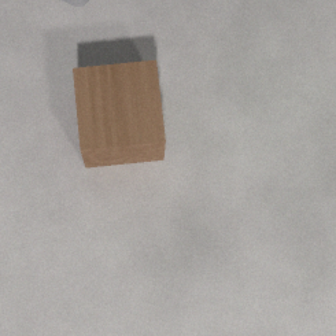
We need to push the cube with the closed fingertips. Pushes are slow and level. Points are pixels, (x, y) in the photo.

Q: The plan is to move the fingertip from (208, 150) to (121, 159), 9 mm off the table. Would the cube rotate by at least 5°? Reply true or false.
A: true
